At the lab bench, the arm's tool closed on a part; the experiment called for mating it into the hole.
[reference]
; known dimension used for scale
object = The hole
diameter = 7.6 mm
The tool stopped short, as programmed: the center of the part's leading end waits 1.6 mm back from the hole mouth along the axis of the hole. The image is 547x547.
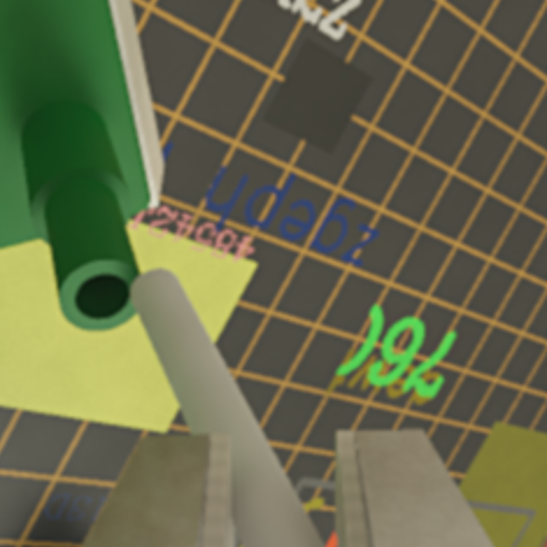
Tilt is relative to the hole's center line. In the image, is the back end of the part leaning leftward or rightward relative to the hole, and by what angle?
Rightward, 5°
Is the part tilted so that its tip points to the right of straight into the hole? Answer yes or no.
no
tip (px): (155, 290)
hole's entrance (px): (102, 296)
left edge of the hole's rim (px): (75, 305)
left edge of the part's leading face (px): (130, 298)
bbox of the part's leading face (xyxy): [130, 268, 179, 311]
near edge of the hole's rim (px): (96, 274)
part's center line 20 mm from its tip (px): (200, 380)
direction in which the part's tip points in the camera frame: [-0.38, -0.42, 0.83]
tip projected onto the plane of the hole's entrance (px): (152, 283)
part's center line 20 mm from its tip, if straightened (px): (186, 385)
